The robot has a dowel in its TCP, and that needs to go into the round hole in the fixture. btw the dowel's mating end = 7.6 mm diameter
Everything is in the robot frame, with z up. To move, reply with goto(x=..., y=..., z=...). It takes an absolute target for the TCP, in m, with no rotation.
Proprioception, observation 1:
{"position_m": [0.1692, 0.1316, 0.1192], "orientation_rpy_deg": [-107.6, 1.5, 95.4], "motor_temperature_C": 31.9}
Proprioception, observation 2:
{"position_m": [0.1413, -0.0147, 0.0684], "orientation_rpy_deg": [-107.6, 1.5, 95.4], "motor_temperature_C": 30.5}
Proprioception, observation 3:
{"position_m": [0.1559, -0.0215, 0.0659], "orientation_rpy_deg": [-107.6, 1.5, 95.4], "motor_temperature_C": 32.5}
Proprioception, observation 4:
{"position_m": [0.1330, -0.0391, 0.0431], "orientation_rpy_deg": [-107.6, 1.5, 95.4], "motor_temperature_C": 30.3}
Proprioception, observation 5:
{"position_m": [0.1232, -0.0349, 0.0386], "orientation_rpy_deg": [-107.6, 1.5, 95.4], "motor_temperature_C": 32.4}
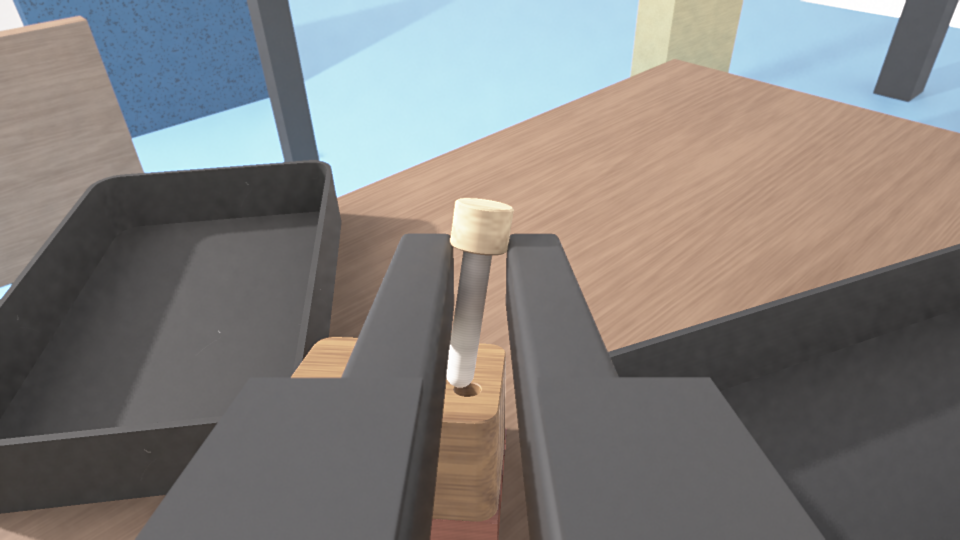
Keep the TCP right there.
goto(x=0.1232, y=-0.0349, z=0.0386)
